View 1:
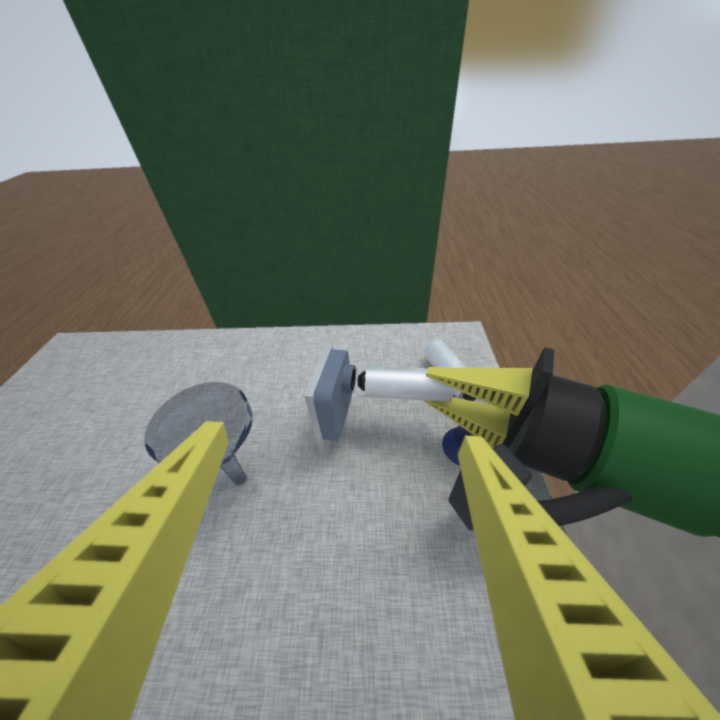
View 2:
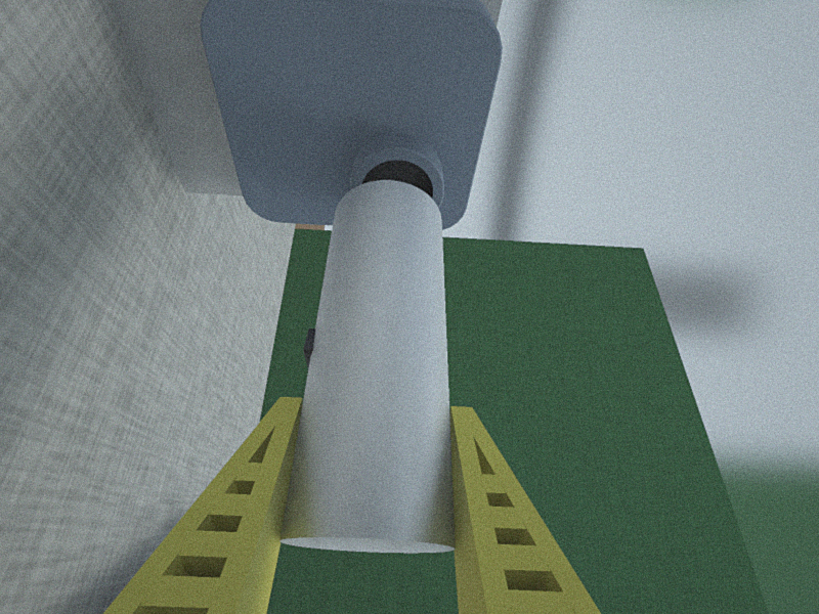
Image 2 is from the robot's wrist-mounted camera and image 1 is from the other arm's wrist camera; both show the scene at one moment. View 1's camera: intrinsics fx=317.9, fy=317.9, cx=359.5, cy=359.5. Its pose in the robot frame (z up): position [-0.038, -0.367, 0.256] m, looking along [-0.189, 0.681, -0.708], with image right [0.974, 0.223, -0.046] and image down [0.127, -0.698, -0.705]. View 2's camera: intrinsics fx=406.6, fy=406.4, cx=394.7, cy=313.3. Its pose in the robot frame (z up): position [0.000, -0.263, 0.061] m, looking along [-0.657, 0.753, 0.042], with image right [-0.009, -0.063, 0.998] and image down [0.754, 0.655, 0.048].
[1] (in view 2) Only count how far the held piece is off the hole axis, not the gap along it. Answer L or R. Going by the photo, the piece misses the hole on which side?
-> L
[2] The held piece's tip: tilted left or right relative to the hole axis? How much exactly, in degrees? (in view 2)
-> Right, 1.3°
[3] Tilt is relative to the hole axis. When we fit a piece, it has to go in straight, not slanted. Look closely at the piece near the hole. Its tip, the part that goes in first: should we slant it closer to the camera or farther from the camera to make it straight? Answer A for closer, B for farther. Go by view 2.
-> B
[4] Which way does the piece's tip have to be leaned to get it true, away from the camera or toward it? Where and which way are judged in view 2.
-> Away
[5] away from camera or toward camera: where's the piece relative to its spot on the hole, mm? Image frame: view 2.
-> away from camera, 0.9 mm
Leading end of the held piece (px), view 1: [357, 380]
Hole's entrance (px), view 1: [353, 379]
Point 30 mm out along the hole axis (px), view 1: [390, 384]
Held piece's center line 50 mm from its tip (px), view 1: [420, 384]
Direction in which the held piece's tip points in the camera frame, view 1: [-1.00, -0.05, 0.09]
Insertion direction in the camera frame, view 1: [-0.98, -0.11, 0.18]
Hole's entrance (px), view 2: [397, 193]
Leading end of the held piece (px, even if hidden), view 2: [389, 204]
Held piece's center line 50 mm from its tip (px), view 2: [377, 395]
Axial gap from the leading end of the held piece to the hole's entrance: 3.6 mm
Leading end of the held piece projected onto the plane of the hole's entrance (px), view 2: [389, 196]
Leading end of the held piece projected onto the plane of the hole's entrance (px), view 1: [353, 380]
